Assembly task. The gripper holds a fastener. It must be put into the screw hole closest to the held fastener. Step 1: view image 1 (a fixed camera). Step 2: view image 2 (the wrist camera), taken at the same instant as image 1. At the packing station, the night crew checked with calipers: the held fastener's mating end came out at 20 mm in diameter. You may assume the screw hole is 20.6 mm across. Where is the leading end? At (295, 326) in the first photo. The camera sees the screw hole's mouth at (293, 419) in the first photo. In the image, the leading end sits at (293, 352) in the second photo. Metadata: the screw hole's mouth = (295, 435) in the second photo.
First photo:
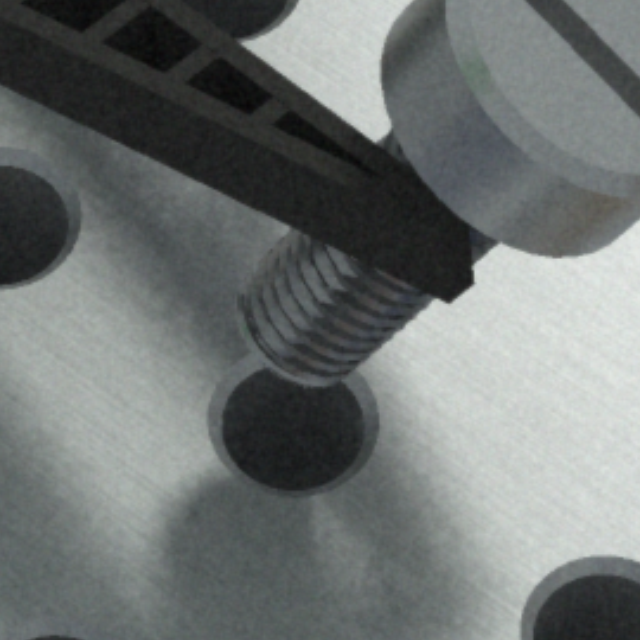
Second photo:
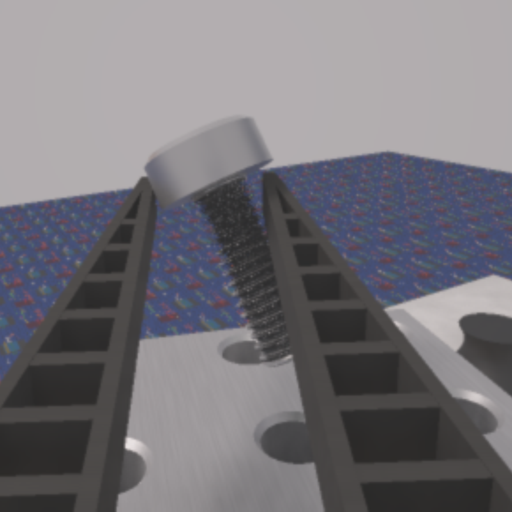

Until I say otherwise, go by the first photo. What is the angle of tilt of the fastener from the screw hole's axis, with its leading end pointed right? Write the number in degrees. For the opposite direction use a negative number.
-28
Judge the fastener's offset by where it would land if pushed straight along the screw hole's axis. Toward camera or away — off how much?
0.7 mm away from the camera.
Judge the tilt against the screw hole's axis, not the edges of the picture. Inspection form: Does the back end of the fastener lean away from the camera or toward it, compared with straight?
The back end leans 6° away from the camera.
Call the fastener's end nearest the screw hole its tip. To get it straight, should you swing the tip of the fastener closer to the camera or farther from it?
farther
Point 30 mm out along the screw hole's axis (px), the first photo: (301, 316)
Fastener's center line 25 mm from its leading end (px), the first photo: (392, 234)
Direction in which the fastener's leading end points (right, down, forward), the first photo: [-0.46, 0.42, 0.78]
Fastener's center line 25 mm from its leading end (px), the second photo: (256, 270)
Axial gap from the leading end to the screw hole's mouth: 26.0 mm
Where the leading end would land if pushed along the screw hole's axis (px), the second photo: (295, 438)
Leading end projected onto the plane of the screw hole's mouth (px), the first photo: (288, 415)
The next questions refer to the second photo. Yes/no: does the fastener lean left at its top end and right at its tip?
yes
